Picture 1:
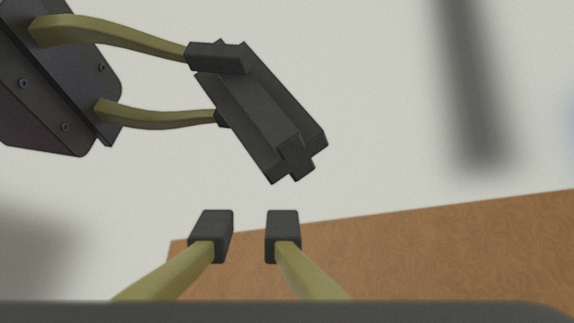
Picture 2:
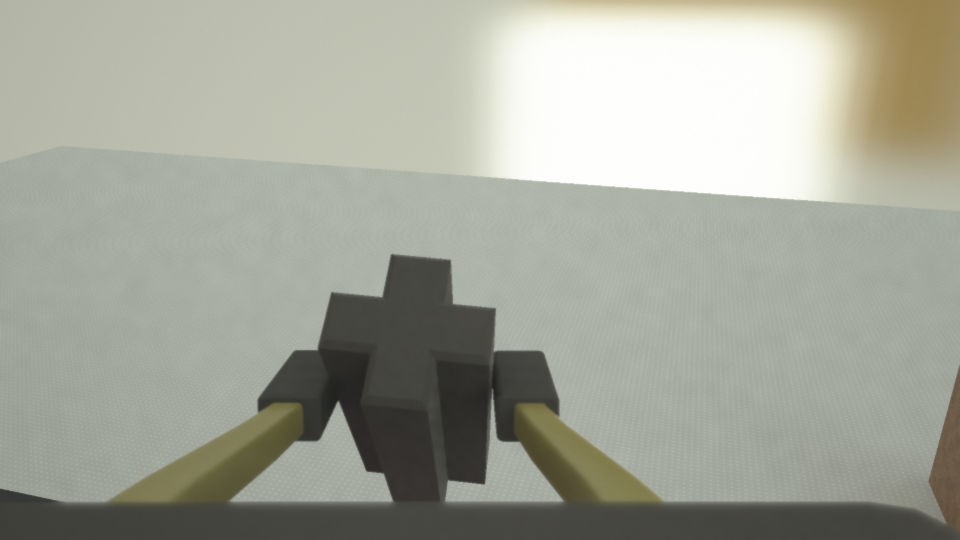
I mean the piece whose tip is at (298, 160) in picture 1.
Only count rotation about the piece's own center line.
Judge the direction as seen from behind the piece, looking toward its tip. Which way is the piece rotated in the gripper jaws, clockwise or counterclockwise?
clockwise
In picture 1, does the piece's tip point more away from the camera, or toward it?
toward
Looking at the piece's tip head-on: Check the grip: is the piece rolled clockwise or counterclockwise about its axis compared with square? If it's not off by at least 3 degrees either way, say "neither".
counterclockwise
